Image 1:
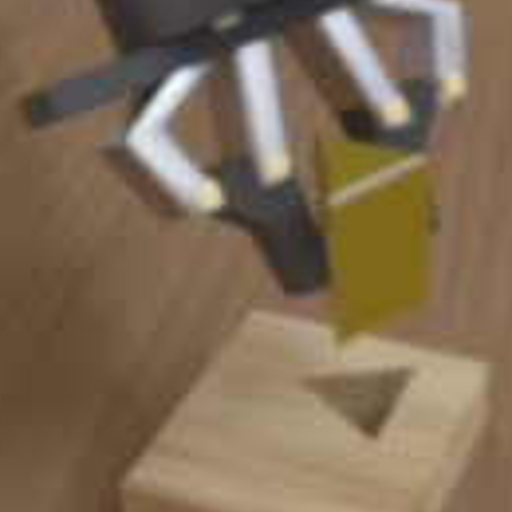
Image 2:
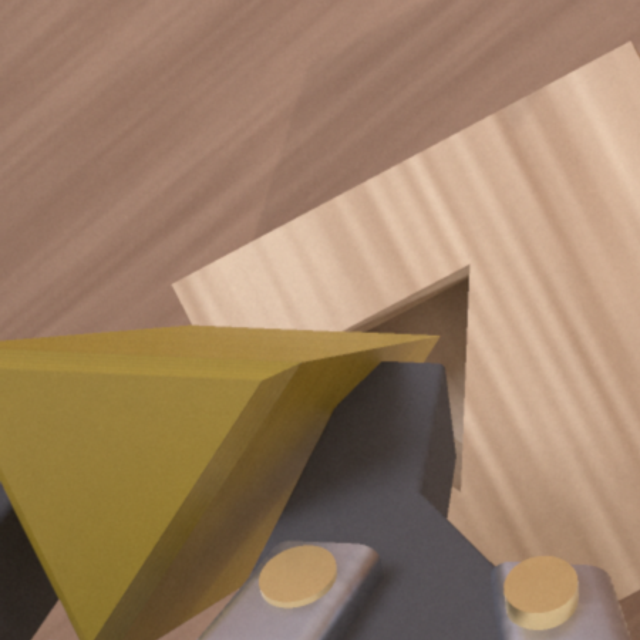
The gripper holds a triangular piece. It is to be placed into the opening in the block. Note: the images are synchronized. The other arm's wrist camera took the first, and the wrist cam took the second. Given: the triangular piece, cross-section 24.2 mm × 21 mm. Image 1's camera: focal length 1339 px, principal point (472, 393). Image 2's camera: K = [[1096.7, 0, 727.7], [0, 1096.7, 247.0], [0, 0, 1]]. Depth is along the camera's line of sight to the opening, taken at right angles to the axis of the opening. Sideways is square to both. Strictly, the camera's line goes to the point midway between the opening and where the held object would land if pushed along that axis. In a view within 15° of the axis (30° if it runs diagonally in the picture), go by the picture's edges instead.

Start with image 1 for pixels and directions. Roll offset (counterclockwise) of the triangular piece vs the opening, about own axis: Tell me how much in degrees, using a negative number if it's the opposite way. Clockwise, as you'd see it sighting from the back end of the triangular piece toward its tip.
-30

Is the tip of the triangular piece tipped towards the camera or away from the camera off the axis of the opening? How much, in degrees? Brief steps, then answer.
Tip at (362, 310)
30 mm back along its center line: (357, 191)
If it were straight, that would be at (357, 186)
The difference has a component of 4.9 px towards the camera
At about 2.81 px/mm, that's 4.9 / 2.81 = 1.7 mm
Its back end leans asin(1.7 / 30) = 3° that way, so its tip points away from the camera
Answer: Away, 3°

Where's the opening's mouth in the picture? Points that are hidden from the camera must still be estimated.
(363, 394)

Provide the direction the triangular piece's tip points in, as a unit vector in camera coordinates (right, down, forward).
[-0.03, 0.72, 0.70]

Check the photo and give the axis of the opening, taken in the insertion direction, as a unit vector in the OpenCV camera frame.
[-0.02, 0.76, 0.65]

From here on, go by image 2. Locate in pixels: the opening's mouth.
(400, 375)

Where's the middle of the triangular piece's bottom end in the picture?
(316, 401)

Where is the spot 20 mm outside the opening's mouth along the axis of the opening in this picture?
(333, 401)

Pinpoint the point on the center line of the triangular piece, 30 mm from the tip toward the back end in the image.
(157, 447)

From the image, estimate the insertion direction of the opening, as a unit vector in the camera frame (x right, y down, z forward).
[0.04, -0.02, 1.00]

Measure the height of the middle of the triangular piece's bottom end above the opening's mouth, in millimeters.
23.3 mm

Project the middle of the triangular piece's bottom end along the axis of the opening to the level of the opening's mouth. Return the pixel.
(397, 370)

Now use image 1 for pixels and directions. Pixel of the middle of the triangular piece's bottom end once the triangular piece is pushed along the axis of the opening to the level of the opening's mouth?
(366, 395)
